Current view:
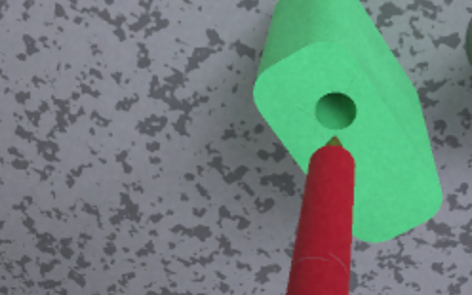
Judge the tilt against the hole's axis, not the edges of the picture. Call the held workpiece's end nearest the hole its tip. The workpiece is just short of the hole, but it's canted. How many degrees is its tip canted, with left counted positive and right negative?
-2.6°
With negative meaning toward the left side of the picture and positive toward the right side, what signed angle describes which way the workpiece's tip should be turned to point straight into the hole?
-2.6°
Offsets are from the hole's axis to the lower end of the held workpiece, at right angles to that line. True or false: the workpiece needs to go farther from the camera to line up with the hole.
True
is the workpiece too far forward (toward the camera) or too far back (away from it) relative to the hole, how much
too far forward, 3.7 mm
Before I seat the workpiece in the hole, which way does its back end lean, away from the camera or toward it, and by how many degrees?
Toward the camera, by 2.0 degrees.
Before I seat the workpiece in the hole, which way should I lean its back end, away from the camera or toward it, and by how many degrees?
Away from the camera, by 2.0 degrees.
